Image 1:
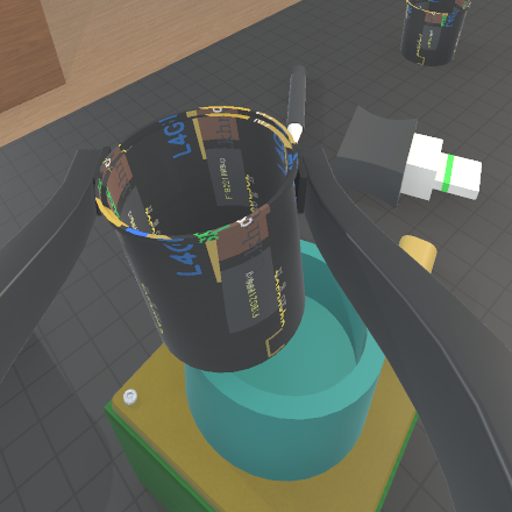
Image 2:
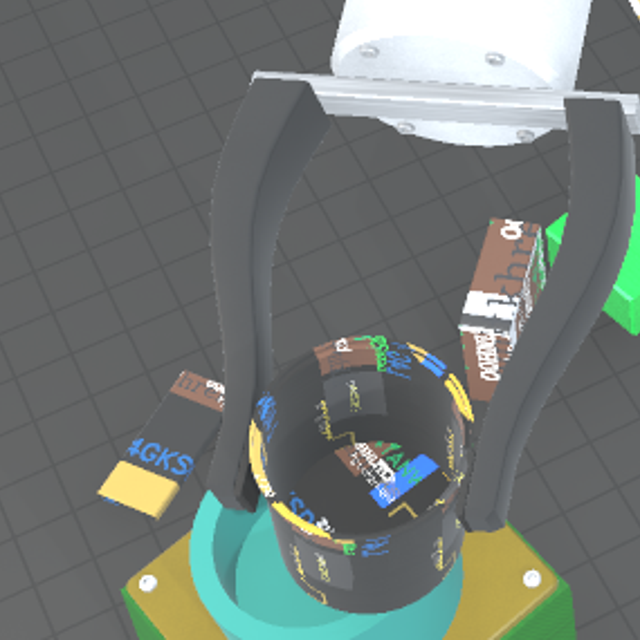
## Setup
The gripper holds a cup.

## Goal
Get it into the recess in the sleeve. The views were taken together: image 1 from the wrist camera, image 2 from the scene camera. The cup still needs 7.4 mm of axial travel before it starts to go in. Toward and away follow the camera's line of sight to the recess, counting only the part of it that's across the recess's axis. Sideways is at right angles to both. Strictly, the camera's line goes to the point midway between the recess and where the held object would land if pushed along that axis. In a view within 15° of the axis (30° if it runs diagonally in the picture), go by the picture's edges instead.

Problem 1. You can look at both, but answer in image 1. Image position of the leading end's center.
(229, 297)
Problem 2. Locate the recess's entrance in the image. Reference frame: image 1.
(283, 311)
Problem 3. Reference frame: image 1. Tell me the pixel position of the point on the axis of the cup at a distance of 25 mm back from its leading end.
(215, 242)
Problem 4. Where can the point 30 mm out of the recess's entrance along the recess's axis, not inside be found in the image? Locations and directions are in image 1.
(291, 247)
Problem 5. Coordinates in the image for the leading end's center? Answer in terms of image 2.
(372, 525)
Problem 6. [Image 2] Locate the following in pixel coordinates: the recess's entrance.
(313, 531)
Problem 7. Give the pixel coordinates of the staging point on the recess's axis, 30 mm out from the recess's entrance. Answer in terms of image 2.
(284, 481)
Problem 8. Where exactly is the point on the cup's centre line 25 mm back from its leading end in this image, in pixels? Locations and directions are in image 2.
(367, 486)
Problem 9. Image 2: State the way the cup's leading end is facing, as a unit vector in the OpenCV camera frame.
[-0.10, 0.57, 0.82]
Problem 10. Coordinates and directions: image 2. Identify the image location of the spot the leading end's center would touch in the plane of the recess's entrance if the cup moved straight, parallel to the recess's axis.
(378, 537)
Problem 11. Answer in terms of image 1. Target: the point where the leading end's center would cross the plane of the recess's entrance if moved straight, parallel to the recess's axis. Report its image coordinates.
(228, 312)
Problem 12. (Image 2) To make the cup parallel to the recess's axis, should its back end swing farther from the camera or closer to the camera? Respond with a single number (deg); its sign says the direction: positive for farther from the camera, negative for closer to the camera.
7
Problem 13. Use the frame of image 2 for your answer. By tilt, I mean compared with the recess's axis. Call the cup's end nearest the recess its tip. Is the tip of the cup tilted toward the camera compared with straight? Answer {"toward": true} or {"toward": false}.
{"toward": false}
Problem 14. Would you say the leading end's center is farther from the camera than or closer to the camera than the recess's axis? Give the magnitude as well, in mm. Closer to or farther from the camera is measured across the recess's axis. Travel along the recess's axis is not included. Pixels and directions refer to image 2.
11.4 mm closer
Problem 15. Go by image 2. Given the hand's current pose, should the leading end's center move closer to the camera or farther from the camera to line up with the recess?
farther
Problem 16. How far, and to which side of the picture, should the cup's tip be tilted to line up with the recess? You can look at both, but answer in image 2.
8° to the right
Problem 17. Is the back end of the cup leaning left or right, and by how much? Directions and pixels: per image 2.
Right, 8°
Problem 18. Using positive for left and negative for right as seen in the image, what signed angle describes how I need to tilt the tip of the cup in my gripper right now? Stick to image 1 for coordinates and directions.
11°
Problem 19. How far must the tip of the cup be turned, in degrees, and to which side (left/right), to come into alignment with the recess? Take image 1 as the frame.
11 degrees, left
